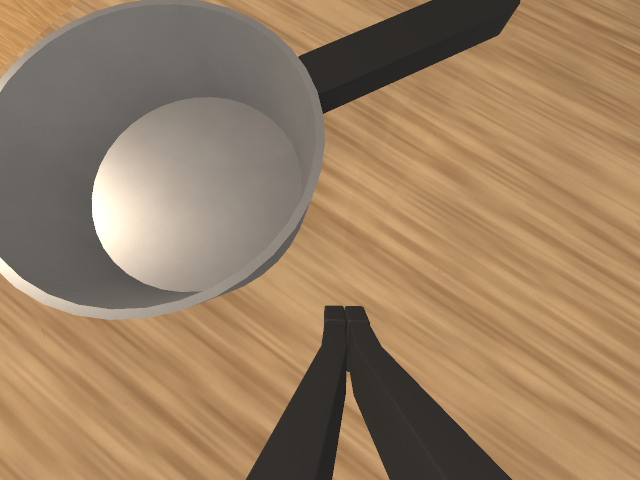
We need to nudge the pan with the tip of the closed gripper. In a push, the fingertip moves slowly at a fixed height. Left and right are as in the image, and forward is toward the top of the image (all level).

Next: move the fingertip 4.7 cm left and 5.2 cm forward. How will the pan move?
It slides along with almost no turn.

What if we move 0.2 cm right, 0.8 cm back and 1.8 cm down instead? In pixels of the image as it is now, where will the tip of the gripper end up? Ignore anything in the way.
[345, 344]

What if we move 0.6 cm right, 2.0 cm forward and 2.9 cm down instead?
[350, 284]
